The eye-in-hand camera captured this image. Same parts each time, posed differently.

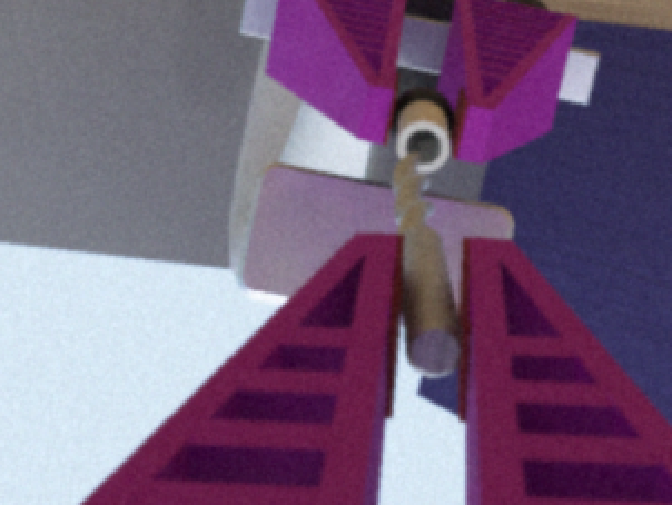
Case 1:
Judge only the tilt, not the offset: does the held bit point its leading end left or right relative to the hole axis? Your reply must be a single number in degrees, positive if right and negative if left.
-2.1

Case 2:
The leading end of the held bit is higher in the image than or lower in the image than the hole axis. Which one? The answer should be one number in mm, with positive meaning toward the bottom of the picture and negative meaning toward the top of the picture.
+0.1

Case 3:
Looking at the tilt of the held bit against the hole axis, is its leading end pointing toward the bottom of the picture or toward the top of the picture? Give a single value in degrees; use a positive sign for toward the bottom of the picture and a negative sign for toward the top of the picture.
-0.1
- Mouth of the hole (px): (423, 147)

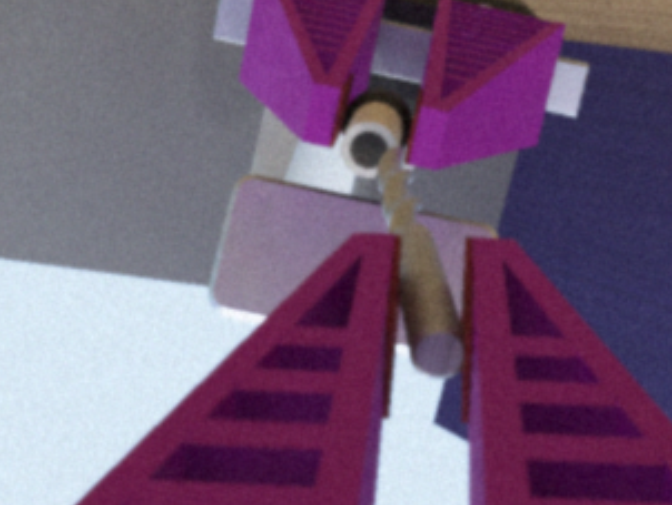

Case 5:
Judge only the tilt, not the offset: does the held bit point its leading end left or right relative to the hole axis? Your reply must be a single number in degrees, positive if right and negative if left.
-6.4

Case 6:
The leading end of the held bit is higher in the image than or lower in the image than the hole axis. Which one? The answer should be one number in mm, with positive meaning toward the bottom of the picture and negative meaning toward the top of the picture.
+1.6

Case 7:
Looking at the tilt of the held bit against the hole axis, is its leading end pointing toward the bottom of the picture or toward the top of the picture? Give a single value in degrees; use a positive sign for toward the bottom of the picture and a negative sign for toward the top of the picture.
-2.6
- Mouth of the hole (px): (368, 150)

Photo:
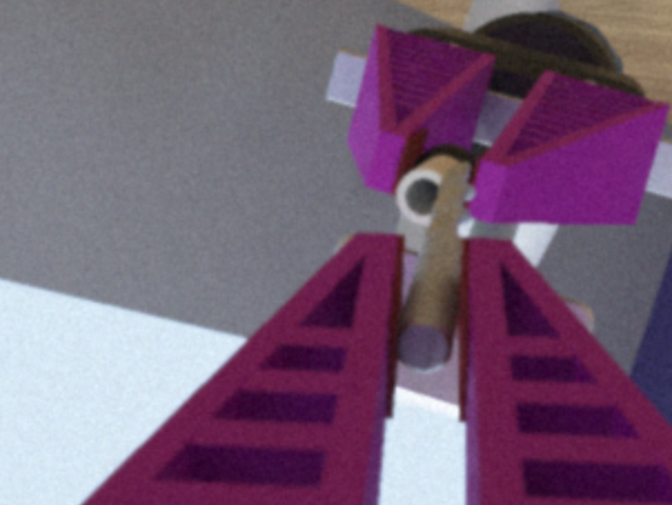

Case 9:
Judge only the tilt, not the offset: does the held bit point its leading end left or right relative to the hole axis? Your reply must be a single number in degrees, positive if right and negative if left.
-5.7

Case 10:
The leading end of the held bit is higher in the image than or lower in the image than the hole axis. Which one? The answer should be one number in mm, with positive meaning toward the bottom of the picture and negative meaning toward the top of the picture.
-3.3

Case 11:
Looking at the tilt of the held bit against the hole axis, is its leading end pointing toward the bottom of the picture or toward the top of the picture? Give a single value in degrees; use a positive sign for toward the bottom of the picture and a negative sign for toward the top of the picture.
-5.0
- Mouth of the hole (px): (423, 197)

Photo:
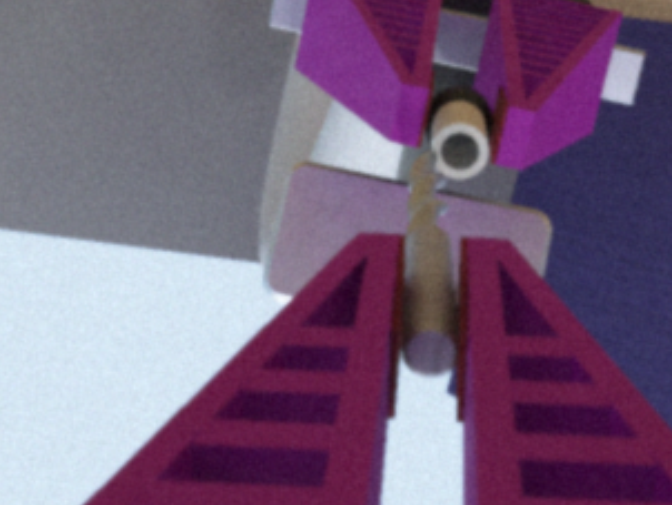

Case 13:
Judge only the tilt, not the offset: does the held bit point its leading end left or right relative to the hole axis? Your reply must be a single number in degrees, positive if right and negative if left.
-1.4

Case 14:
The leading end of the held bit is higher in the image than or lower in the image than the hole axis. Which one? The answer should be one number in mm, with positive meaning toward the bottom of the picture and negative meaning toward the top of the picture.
+2.0

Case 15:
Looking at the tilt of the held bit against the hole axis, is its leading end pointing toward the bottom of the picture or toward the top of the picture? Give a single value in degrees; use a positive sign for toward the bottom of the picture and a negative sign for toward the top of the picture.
-0.1
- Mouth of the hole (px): (460, 151)

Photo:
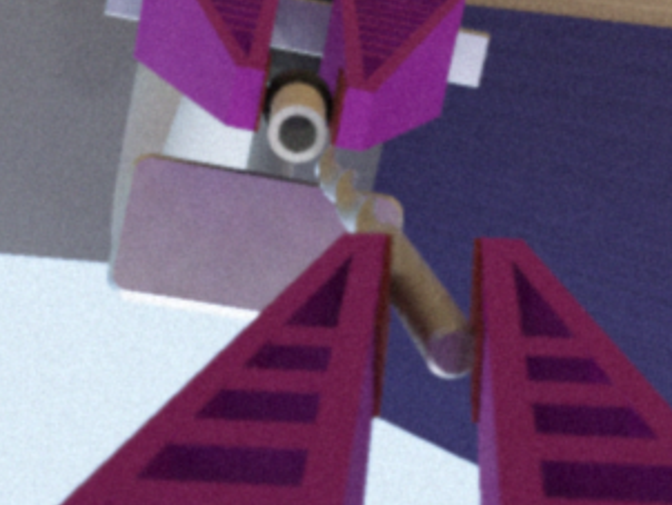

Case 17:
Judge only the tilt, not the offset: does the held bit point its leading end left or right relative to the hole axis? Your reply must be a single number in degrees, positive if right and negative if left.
-8.6

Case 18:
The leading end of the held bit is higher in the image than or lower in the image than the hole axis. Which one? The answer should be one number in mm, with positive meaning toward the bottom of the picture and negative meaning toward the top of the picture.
+4.0

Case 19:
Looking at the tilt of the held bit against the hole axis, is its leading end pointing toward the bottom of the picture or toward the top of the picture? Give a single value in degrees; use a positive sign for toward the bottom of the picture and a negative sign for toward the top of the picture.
-0.9
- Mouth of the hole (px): (297, 133)

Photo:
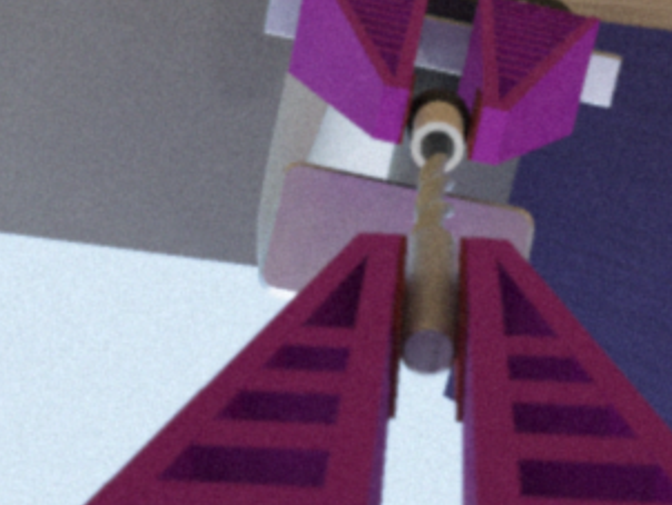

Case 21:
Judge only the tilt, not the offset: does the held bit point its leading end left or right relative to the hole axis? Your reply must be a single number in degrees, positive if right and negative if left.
0.0

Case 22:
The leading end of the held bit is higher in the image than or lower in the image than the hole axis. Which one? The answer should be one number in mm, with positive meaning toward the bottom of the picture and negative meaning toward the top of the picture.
0.0

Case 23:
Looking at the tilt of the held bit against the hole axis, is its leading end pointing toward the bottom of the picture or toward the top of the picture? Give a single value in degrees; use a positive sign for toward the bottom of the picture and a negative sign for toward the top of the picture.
0.0
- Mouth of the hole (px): (437, 147)

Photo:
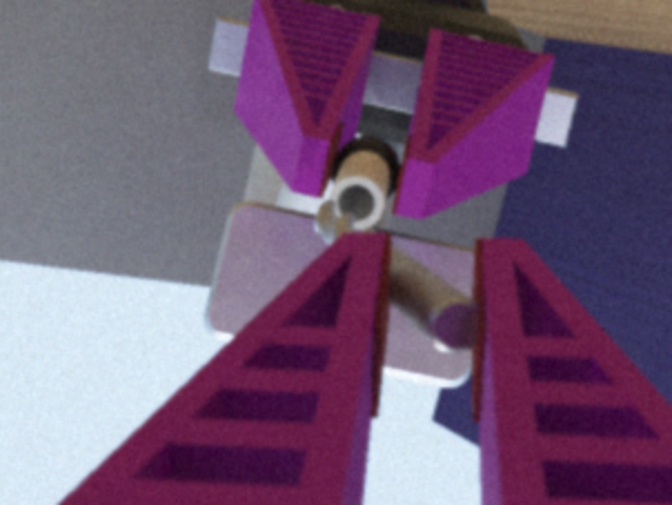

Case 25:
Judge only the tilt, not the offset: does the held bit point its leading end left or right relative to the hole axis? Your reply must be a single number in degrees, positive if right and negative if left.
-12.9

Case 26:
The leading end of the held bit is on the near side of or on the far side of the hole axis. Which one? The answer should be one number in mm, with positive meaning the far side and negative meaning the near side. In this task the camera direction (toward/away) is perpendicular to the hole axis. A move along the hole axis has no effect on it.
+1.8

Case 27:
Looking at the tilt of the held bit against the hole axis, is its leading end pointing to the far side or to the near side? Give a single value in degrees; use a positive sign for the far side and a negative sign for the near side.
+12.0
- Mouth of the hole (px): (356, 203)

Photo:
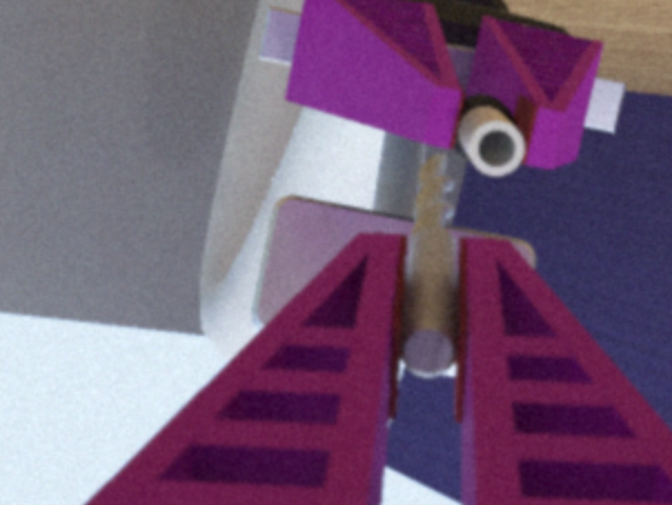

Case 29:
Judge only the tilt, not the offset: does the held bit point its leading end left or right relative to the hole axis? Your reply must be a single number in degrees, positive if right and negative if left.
+4.5

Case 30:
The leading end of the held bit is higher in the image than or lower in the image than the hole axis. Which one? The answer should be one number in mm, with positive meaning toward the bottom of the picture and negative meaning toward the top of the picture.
+2.1

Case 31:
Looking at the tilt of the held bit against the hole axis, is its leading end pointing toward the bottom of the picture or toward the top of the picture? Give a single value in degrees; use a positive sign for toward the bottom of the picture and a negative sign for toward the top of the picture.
-3.6
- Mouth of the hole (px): (496, 148)
